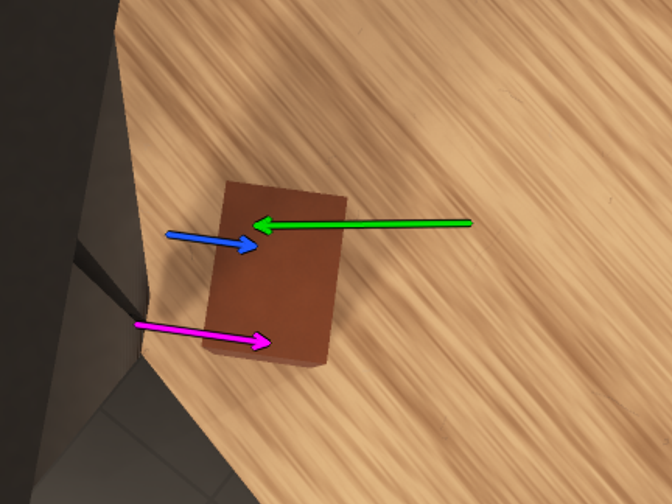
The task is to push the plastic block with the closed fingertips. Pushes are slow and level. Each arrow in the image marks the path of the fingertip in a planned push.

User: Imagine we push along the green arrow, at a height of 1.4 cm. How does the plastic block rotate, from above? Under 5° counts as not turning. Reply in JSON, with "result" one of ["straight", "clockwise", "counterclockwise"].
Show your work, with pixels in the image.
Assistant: The push goes from (469, 223) to (256, 225).
In the image, it goes mostly left.
The center of mass is at (273, 284). Projected to the push's height, it's at (272, 289).
The push's line passes above the center of mass.
Pushing left, above the center of mass, turns it counterclockwise.
Answer: {"result": "counterclockwise"}
